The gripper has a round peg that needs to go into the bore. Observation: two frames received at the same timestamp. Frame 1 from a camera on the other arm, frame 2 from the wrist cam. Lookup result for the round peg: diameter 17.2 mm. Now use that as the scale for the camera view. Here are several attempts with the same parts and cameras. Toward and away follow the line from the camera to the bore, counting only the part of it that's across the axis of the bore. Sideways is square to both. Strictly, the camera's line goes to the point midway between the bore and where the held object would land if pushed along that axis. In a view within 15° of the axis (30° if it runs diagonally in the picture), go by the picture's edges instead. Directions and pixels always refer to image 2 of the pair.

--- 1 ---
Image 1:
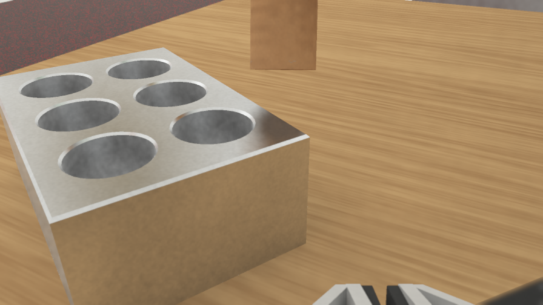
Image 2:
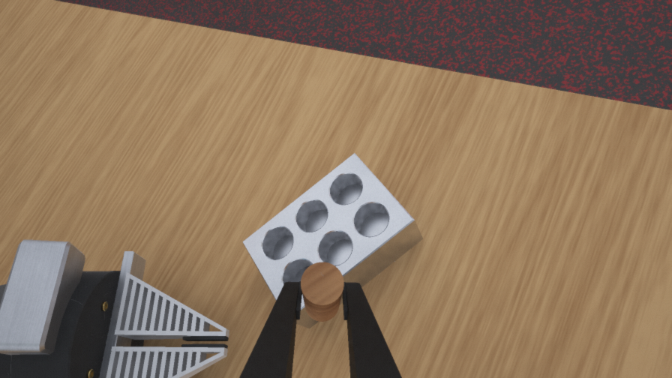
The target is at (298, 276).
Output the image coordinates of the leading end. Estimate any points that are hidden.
(322, 303)

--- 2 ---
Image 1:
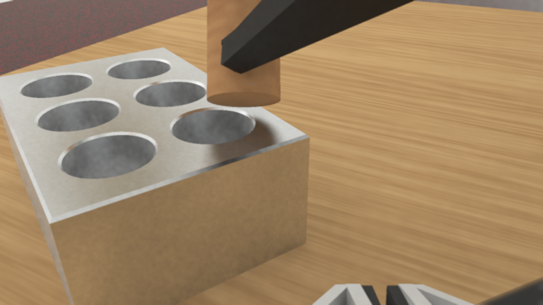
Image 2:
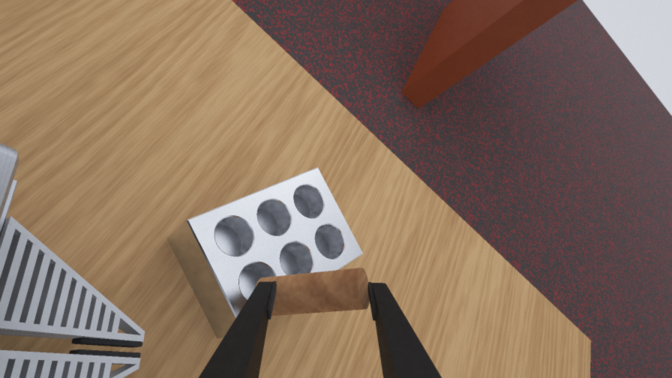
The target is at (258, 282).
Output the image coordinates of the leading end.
(263, 296)
